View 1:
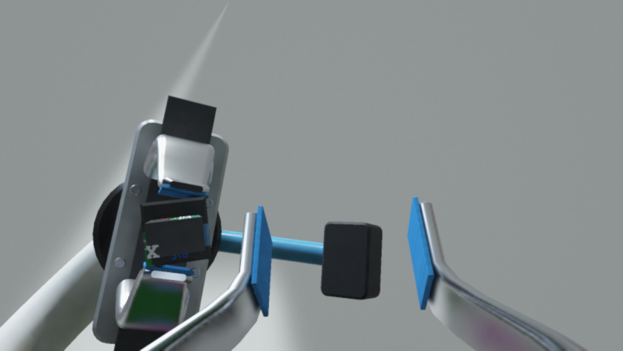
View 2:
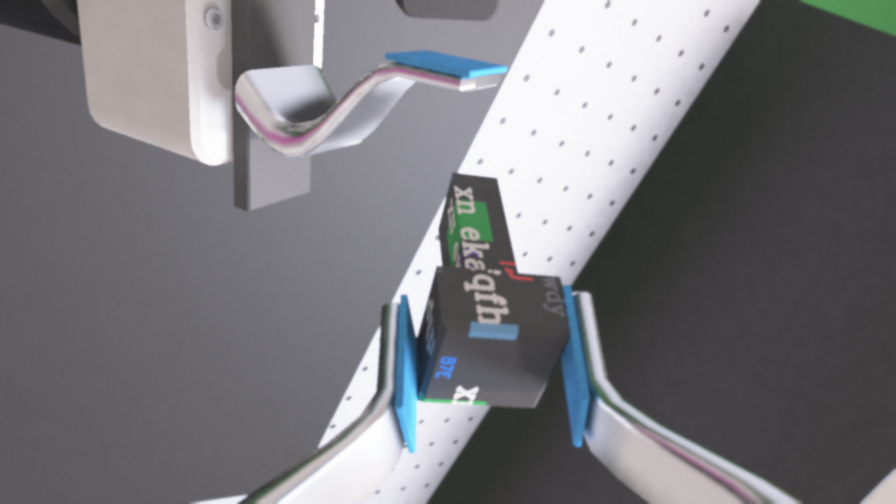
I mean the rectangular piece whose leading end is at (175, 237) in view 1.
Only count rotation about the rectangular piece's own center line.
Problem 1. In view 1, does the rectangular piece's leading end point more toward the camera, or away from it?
Toward
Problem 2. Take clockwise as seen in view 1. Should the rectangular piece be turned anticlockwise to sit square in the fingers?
No
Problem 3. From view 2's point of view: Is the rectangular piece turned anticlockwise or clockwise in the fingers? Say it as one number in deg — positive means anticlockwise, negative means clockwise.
-16
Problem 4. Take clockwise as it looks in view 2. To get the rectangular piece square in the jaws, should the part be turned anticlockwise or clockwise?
Anticlockwise
